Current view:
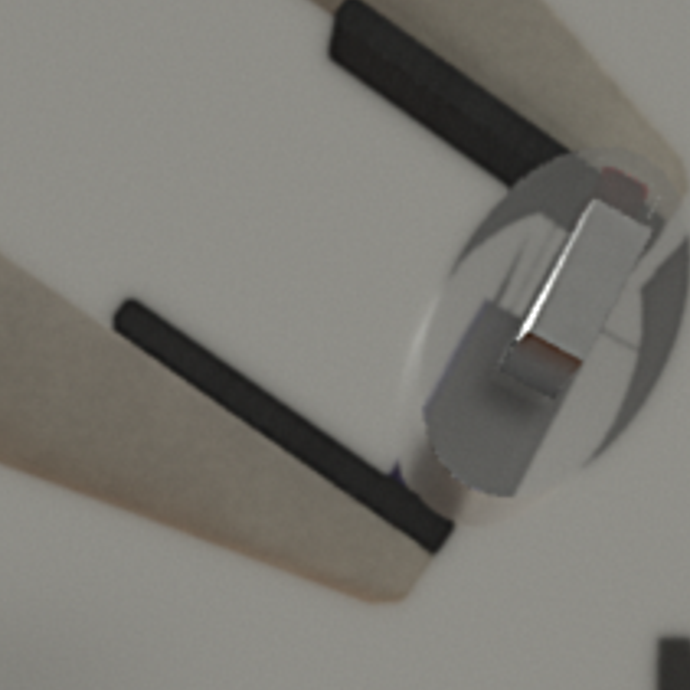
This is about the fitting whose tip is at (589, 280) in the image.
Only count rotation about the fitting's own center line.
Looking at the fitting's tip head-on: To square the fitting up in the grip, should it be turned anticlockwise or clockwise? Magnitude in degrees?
7° clockwise

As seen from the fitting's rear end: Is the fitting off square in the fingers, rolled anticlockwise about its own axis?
No

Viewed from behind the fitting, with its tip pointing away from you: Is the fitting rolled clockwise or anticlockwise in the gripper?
Clockwise
